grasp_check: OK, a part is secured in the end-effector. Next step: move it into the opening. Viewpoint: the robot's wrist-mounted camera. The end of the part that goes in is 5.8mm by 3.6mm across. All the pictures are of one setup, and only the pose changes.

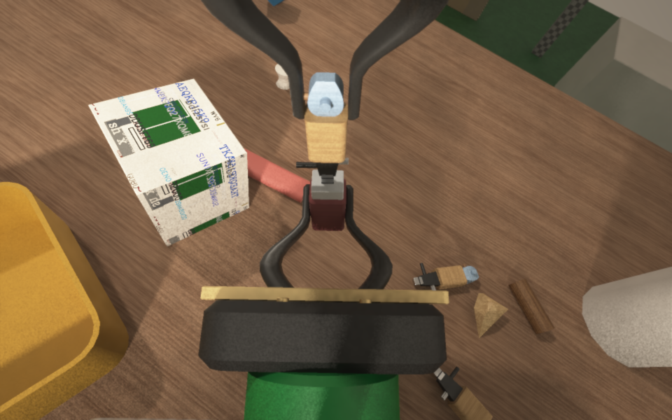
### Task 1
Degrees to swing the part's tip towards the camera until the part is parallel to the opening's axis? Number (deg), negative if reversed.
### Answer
0

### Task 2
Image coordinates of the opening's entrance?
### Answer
(327, 180)

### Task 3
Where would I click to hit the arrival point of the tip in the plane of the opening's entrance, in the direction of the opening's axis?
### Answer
(327, 180)

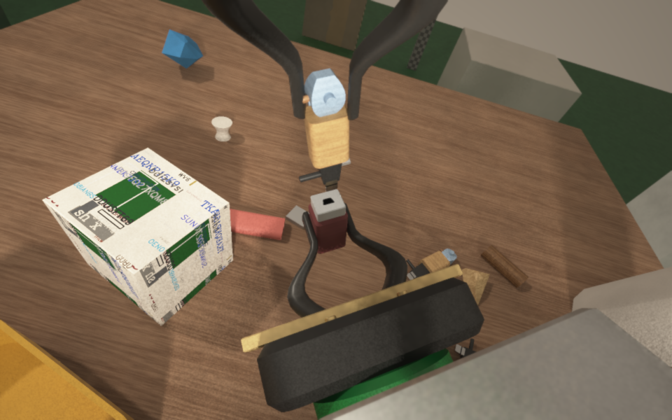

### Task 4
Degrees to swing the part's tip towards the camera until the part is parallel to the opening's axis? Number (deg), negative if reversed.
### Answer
0

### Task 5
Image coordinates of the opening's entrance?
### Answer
(327, 201)

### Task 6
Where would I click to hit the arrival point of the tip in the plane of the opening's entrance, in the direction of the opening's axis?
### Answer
(330, 207)

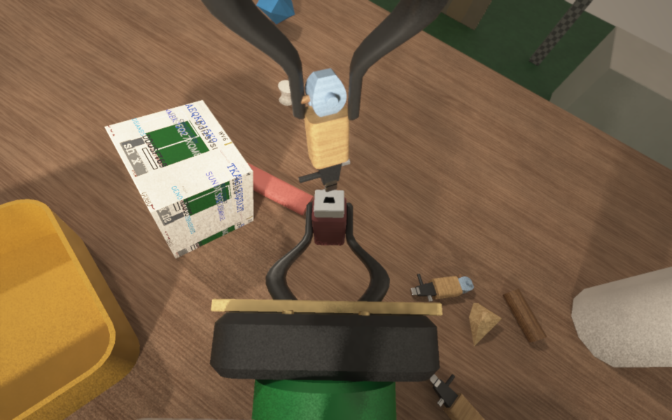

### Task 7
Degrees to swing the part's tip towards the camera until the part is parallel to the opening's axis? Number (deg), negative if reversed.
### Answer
-6

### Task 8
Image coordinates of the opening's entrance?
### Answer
(329, 200)

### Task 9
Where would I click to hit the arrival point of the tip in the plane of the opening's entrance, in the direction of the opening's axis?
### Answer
(330, 205)

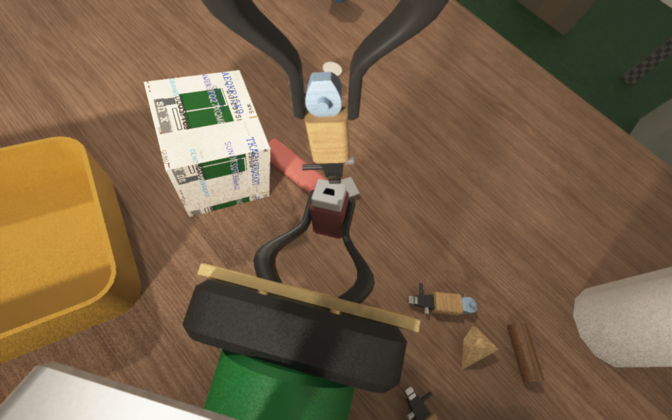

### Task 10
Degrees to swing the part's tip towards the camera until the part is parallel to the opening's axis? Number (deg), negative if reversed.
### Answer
-3

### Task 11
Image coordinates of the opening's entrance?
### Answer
(329, 191)

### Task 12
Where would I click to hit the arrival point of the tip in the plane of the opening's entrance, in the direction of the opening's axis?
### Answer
(335, 193)
